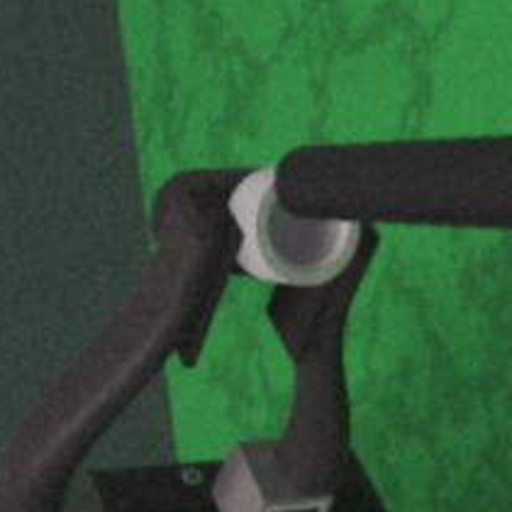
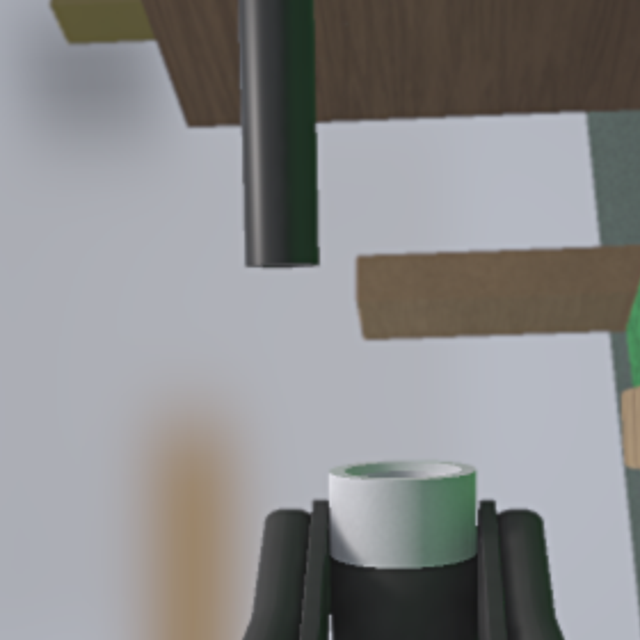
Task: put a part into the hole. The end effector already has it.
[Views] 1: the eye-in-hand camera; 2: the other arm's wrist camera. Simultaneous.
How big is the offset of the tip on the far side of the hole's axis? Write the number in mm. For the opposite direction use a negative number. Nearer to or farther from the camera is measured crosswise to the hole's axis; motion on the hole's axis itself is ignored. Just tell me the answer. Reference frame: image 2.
7.7
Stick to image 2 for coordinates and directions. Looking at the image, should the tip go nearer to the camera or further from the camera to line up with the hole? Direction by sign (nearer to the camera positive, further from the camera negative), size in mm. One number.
7.7
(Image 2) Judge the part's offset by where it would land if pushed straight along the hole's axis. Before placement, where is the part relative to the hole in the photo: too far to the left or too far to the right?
It's too far to the left.
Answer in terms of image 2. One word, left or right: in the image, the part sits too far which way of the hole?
left
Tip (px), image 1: (306, 182)
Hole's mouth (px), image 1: (308, 225)
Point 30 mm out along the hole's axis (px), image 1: (410, 232)
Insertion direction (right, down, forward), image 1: [-0.47, -0.02, 0.88]
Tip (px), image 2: (282, 266)
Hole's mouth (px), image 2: (402, 469)
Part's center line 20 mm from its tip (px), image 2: (279, 120)
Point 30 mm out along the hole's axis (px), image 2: (399, 245)
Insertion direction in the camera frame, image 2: [0.02, 1.00, 0.06]
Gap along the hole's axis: 27.9 mm
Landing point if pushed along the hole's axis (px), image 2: (286, 465)
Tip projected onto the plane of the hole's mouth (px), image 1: (220, 182)
